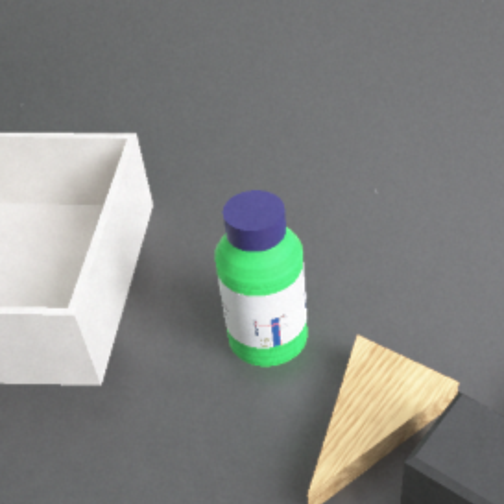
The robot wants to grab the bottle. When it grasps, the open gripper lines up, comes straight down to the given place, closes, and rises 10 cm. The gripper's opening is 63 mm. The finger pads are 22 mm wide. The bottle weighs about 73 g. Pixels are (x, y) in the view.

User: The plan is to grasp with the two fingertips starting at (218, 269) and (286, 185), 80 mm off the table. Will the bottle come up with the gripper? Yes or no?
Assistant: Yes
